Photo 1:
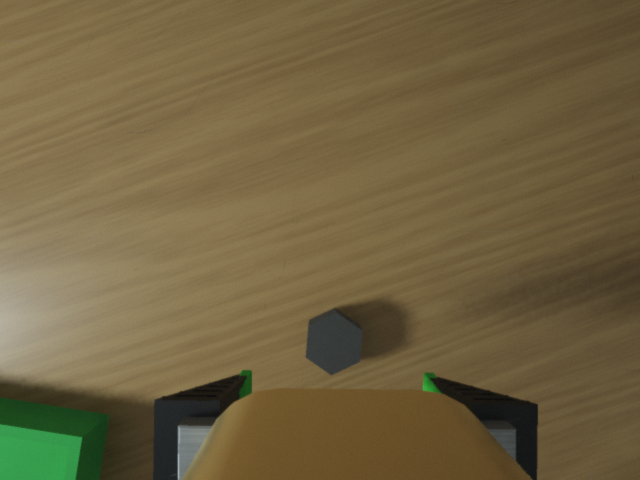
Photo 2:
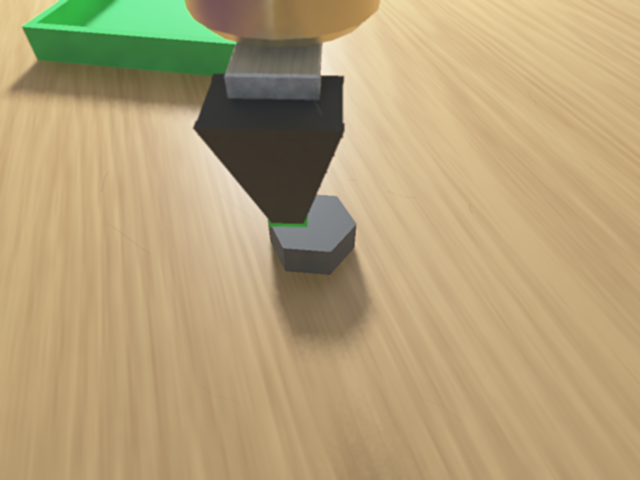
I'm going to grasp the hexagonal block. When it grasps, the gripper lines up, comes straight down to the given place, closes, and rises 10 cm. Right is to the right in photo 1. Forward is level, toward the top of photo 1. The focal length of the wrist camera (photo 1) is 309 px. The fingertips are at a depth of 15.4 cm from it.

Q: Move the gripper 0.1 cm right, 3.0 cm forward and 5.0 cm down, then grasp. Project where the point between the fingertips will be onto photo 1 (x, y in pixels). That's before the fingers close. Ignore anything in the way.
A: (334, 302)

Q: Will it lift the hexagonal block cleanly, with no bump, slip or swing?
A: No

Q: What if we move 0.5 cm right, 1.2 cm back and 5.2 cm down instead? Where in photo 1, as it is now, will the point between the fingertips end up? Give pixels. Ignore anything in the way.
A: (341, 364)

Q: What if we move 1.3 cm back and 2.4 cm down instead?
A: (334, 385)

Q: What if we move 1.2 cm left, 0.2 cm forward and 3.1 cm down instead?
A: (315, 356)

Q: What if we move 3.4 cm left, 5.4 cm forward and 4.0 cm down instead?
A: (279, 267)
